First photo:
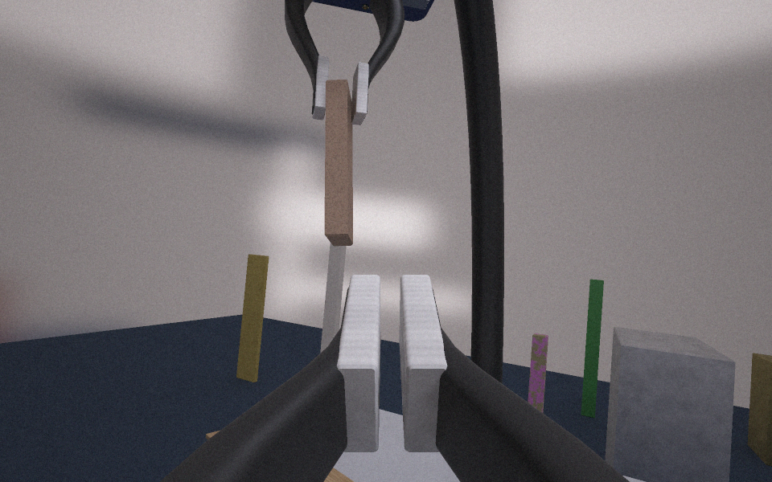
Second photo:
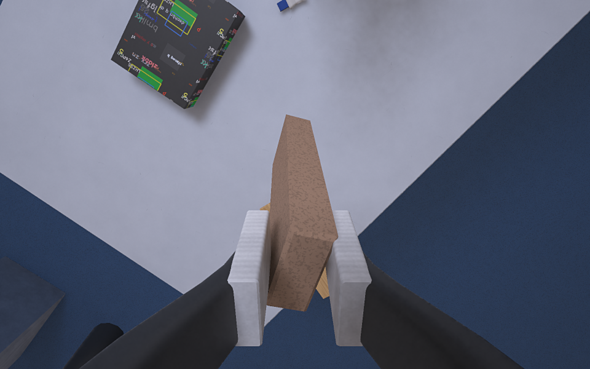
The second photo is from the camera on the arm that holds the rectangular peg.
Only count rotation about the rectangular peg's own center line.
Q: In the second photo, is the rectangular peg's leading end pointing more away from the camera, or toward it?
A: Away
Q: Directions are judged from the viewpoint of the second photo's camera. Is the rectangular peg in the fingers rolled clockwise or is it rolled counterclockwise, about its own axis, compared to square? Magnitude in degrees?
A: Clockwise, 15°
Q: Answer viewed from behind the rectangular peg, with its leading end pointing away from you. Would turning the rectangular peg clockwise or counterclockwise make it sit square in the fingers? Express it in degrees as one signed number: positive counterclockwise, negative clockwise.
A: 15
